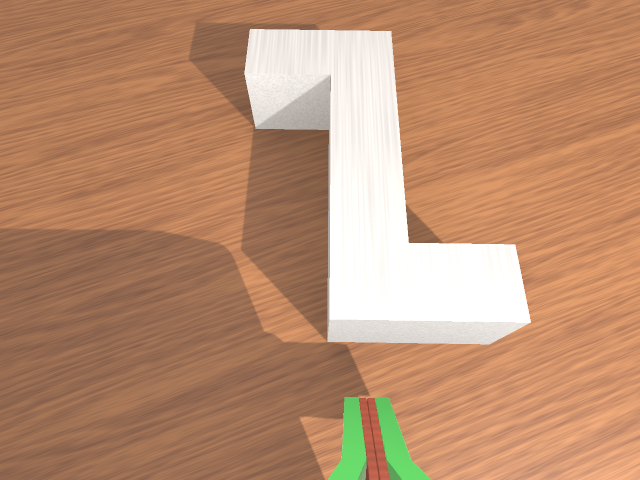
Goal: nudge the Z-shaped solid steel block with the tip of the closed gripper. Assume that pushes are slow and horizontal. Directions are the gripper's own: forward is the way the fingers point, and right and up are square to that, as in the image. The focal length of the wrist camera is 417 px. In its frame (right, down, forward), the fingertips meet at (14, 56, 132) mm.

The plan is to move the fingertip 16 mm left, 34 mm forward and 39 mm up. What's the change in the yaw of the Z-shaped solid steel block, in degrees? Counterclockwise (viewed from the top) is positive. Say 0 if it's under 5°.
-8

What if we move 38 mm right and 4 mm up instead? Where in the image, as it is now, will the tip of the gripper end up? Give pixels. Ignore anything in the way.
(489, 406)

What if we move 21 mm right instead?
(432, 417)

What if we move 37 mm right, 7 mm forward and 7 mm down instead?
(473, 422)
